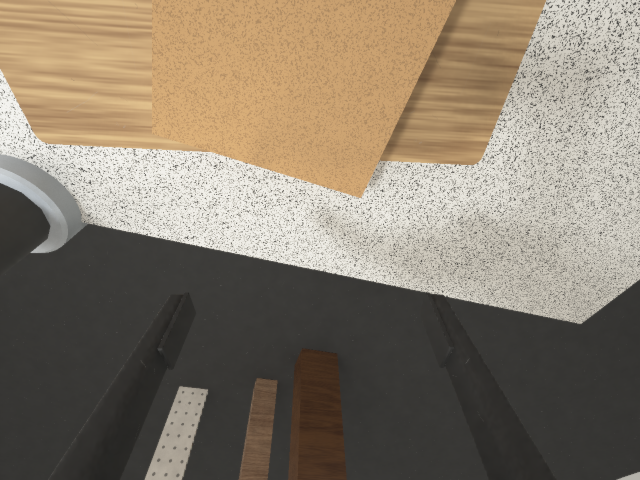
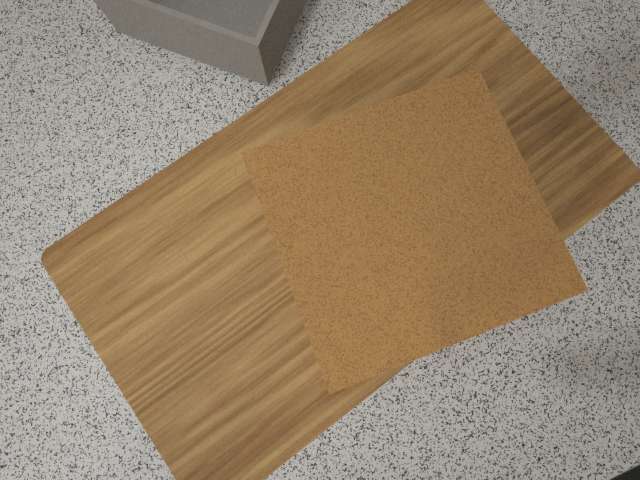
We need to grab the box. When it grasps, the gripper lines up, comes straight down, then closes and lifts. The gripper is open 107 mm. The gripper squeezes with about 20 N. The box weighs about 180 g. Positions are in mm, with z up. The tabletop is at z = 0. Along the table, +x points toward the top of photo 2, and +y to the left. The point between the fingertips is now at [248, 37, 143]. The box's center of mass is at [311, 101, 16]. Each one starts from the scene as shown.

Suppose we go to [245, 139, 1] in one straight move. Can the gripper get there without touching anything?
No.

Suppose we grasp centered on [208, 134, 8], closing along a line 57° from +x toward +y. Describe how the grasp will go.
It slips out as the fingers close.

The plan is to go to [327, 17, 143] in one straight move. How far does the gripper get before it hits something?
All the way
